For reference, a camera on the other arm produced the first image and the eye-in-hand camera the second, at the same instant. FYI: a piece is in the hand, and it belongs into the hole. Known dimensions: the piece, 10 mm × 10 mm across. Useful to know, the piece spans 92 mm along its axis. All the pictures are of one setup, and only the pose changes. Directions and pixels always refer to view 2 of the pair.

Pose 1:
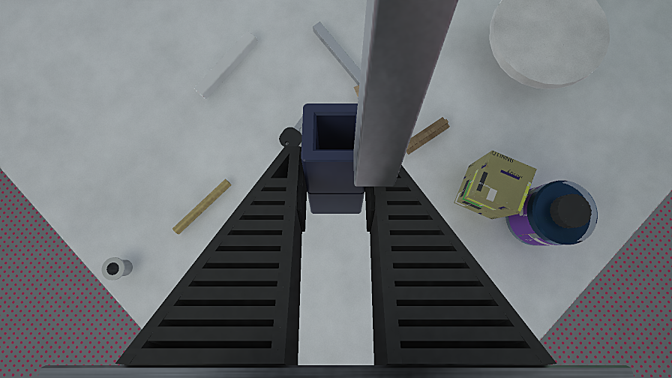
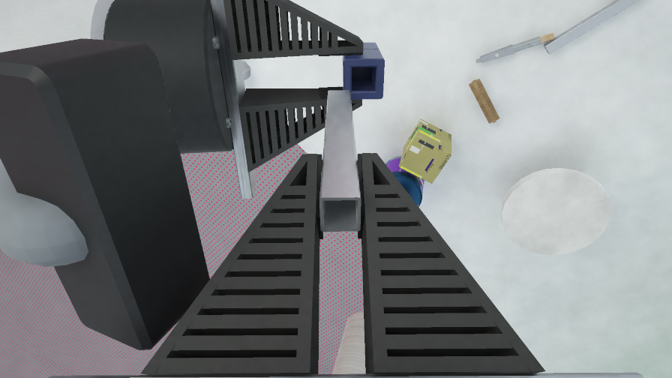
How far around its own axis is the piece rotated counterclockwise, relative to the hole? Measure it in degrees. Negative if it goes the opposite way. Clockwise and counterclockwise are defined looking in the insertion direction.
0
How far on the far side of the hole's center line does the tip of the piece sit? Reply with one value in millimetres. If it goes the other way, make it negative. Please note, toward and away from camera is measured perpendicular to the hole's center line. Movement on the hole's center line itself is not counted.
8.2
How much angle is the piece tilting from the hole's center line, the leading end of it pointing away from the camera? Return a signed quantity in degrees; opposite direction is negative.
0
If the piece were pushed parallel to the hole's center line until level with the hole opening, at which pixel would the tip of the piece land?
x=339, y=101
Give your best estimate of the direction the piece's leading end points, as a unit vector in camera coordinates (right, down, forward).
[0.00, -0.50, 0.87]

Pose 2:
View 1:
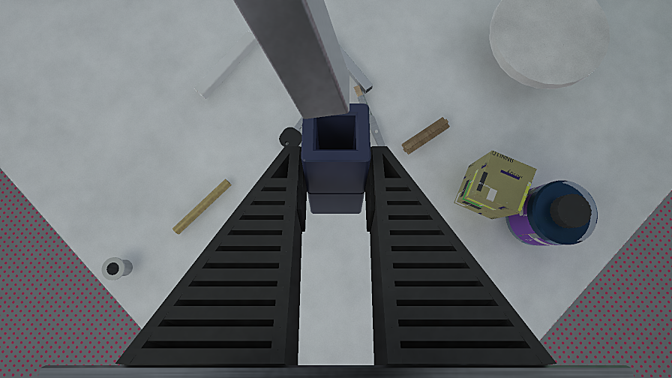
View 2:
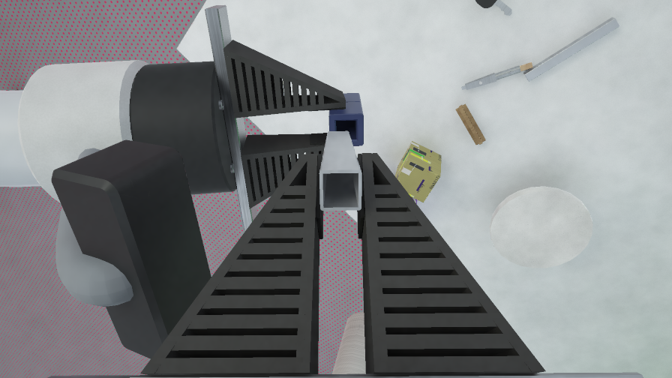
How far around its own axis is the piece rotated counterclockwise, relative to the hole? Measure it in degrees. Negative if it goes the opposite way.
-1
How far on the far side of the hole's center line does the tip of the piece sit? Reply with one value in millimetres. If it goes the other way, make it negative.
-2.1
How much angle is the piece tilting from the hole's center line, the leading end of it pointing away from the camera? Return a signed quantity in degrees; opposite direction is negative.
15
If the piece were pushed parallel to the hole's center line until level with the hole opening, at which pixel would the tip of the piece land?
x=338, y=127
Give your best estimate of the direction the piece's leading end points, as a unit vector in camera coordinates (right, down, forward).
[0.00, -0.24, 0.97]

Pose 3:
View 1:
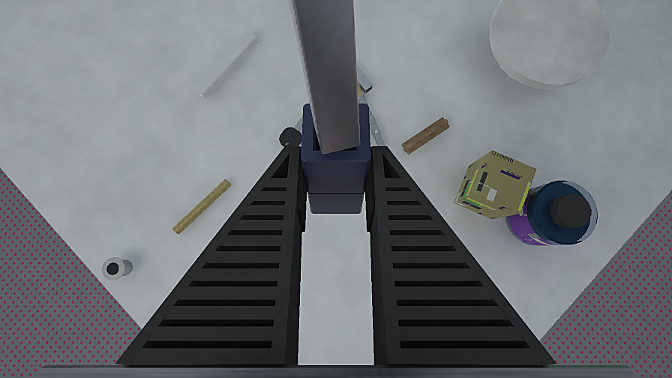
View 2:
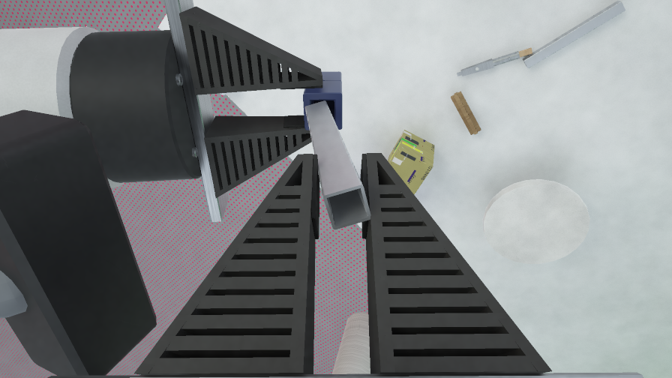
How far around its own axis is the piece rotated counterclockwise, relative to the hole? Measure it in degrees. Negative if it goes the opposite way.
14
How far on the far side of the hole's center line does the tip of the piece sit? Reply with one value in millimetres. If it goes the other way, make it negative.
0.5
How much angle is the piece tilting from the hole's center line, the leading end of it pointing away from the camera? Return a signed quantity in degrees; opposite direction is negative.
6
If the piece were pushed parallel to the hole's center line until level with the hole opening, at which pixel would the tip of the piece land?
x=318, y=112
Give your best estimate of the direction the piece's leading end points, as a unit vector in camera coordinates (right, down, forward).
[-0.12, -0.42, 0.90]

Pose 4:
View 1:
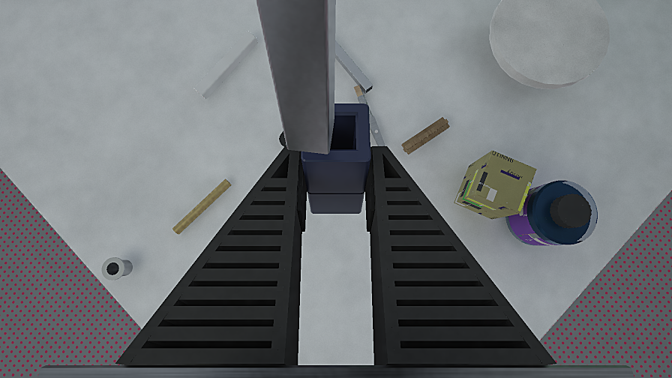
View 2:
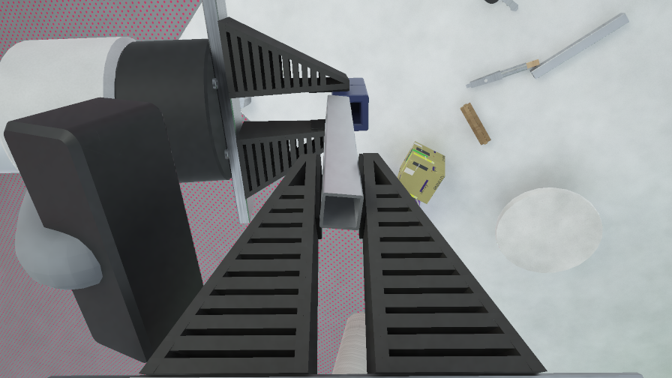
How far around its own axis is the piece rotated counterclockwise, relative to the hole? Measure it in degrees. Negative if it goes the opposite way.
-7
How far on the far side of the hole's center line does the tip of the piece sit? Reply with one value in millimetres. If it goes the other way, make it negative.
-6.0
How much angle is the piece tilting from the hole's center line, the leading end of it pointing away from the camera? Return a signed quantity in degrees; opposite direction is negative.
-1
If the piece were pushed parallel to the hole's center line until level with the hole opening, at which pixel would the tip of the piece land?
x=337, y=101
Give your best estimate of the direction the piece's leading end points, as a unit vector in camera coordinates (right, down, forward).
[-0.01, -0.47, 0.88]
